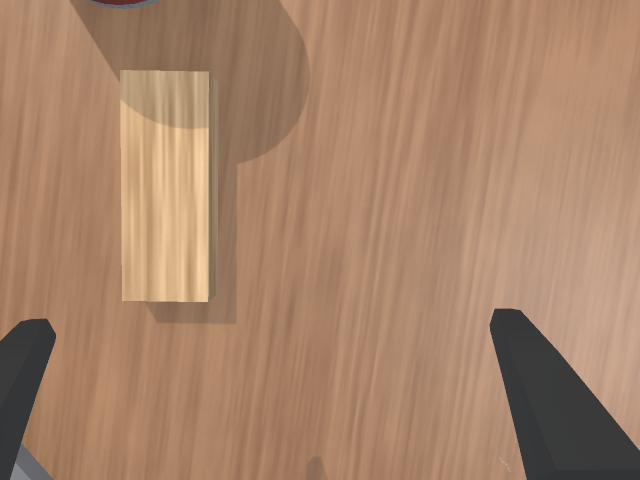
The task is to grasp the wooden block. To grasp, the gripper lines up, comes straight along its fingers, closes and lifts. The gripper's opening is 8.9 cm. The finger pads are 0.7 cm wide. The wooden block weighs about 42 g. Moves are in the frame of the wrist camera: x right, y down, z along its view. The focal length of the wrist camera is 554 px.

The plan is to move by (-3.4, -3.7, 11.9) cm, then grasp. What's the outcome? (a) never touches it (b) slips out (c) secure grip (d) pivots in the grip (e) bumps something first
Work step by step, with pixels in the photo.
Open fingertips: (107, 193) and (320, 189)
Their height above the table: 1.4 cm
Way in: clear.
The fingers overlap it by 1.2 cm from their tips.
Width at the pads: 3.5 cm
Once gripped, the pads press on it head-on.
Weight: about 42 g
Center of mass: (171, 188)
The pads can hold that.
Answer: c

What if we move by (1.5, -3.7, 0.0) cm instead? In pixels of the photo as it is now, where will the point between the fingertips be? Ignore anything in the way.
(347, 140)

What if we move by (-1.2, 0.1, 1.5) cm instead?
(226, 318)

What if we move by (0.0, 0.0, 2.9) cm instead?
(281, 304)

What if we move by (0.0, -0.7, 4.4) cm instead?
(285, 272)
